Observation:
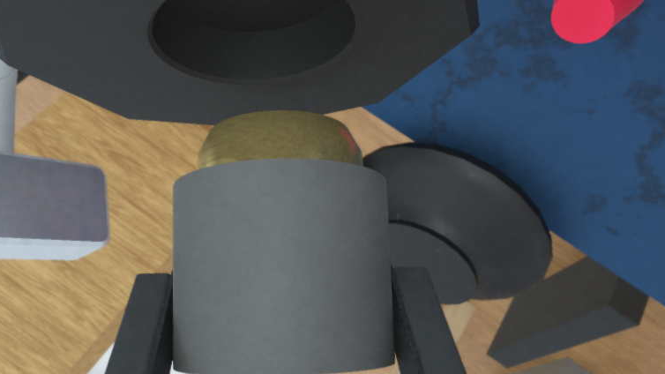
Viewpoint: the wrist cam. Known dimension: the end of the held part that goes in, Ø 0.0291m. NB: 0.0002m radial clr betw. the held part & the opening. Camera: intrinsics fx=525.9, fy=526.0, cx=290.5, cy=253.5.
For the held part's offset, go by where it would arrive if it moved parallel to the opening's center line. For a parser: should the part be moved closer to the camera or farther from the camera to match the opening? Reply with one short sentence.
It should be moved closer to the camera.
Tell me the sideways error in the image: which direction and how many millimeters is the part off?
Right, 3 mm
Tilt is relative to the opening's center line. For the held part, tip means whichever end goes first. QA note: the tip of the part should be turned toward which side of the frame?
Left
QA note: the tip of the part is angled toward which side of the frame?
Right
